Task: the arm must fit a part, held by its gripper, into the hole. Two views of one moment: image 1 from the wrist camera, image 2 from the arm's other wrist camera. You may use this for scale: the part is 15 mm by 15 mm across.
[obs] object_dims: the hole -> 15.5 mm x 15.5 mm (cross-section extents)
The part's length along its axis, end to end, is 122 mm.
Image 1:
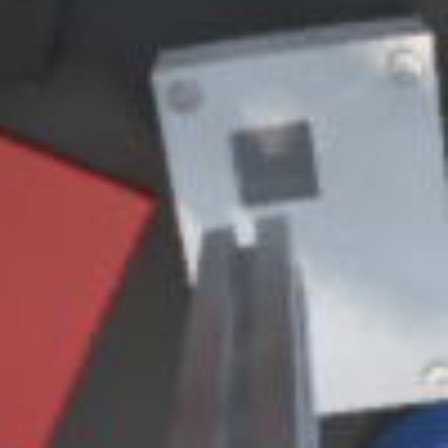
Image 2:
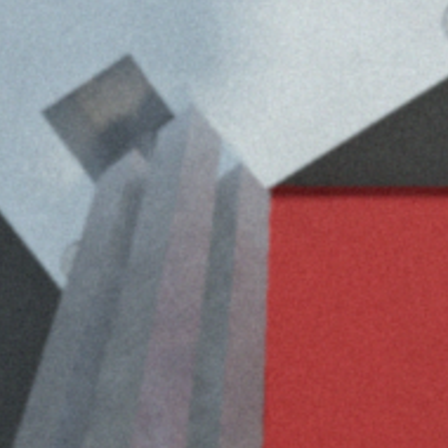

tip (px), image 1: [255, 262]
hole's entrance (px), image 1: [274, 165]
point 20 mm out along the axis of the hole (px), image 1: [274, 196]
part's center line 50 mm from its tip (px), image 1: [251, 377]
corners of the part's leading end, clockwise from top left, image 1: [202, 232], [287, 212], [306, 292], [223, 310]
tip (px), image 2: [185, 183]
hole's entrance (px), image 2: [116, 126]
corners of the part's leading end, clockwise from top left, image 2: [100, 174], [193, 103], [270, 193], [177, 260]
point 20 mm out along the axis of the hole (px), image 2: [103, 176]
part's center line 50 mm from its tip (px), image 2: [150, 382]
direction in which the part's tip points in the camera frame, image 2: [0.04, -0.37, 0.93]
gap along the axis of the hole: 26 mm
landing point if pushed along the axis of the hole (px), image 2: [192, 117]
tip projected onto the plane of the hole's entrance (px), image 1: [256, 216]
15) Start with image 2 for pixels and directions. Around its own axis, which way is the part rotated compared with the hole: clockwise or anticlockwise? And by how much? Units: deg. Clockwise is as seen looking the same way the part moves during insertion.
anticlockwise, 5°
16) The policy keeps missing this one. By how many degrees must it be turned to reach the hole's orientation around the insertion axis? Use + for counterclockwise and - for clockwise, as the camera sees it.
-5°
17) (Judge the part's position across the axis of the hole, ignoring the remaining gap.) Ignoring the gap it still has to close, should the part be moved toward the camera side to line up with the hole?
No
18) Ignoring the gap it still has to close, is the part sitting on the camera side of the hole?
Yes
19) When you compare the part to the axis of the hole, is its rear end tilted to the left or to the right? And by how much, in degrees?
left, 1°
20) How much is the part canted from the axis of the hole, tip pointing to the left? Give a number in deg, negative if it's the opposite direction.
-1
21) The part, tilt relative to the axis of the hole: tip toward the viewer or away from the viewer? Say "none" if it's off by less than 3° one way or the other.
none
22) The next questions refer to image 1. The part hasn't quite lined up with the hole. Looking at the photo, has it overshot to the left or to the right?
It has overshot to the left.
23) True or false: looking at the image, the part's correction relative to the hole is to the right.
True
